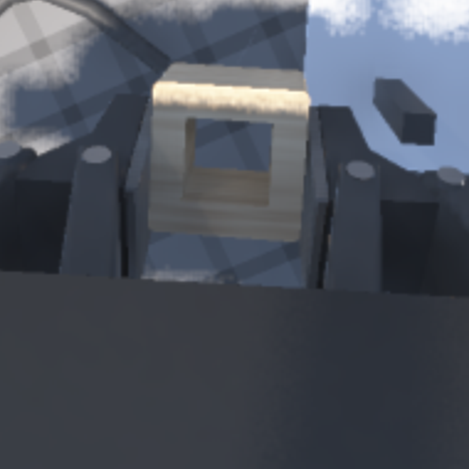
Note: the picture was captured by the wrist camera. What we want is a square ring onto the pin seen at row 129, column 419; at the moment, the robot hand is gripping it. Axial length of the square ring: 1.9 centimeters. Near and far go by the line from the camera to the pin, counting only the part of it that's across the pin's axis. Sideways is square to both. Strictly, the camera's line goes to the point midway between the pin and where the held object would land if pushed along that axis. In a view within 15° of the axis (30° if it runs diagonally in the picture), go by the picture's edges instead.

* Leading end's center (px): [233, 132]
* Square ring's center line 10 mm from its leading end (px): [230, 147]
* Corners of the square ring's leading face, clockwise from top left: [170, 62], [305, 71], [296, 202], [164, 192]
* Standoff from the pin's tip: 2 mm
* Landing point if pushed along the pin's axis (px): [233, 130]
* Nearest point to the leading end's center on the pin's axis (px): [421, 131]

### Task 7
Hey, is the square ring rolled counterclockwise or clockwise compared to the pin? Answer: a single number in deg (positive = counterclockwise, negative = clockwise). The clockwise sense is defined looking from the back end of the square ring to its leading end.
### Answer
0

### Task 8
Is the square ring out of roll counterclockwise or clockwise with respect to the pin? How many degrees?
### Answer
0°
